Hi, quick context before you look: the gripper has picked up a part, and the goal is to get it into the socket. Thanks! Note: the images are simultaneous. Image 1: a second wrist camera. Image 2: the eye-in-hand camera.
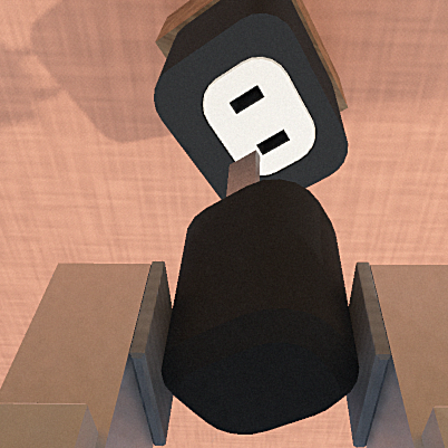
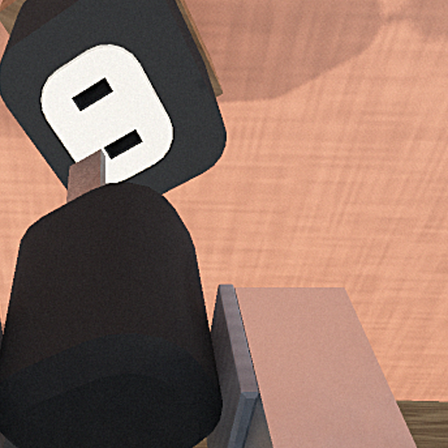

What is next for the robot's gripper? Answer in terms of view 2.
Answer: It's lined up and straight, so slide it straight in.
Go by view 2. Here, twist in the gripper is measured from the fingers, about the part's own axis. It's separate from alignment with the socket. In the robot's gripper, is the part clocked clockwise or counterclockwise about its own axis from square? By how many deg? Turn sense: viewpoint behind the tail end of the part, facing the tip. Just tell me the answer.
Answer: Counterclockwise, 31.3°
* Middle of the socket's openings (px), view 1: (260, 121)
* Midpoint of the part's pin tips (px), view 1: (260, 183)
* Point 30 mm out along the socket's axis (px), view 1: (259, 184)
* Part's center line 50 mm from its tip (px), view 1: (259, 371)
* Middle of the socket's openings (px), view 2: (108, 120)
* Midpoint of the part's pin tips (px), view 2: (106, 188)
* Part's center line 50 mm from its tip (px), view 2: (105, 408)
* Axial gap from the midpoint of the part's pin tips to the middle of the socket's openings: 29.0 mm
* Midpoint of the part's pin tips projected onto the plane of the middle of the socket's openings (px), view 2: (107, 118)
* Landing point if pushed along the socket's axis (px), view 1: (261, 123)
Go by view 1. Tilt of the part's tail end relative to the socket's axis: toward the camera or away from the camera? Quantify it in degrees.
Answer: 0.0°
